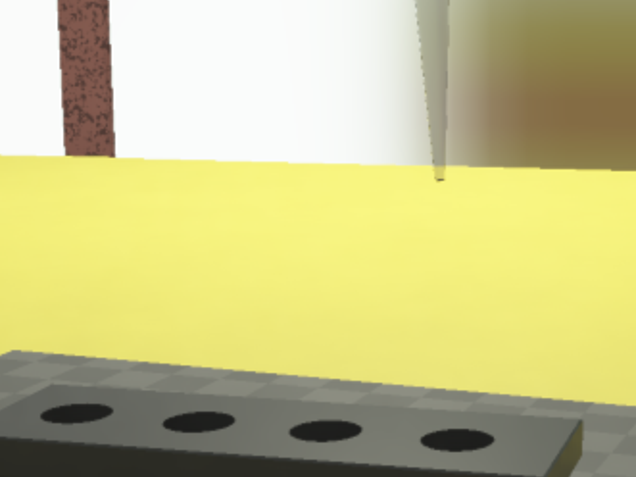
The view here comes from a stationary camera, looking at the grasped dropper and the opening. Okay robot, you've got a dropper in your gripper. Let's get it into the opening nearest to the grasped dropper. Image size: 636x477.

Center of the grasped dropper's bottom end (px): (439, 180)
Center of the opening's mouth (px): (457, 440)
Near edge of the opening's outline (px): (457, 451)
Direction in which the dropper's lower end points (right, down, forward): [0.03, 0.97, 0.25]
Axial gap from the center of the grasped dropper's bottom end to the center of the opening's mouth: 44 mm
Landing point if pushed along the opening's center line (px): (441, 435)
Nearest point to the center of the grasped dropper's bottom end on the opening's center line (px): (455, 182)
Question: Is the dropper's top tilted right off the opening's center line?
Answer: No
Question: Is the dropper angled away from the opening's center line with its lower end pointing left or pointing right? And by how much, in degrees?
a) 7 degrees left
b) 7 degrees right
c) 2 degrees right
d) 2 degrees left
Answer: c
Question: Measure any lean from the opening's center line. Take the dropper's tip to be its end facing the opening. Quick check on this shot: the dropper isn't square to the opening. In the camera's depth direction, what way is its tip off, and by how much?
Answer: Away from the camera, 5°
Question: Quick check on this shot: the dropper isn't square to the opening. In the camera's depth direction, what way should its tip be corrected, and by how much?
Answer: Toward the camera, 5°
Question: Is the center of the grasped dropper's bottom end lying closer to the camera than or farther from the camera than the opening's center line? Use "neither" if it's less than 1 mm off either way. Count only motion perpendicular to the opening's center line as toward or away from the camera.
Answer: Farther
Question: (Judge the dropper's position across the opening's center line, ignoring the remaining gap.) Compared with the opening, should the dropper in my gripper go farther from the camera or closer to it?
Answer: It should go closer to the camera.
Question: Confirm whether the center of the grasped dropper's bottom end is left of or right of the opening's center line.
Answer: Left
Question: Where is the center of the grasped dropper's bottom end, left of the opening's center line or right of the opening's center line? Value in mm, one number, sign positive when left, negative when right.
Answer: +3
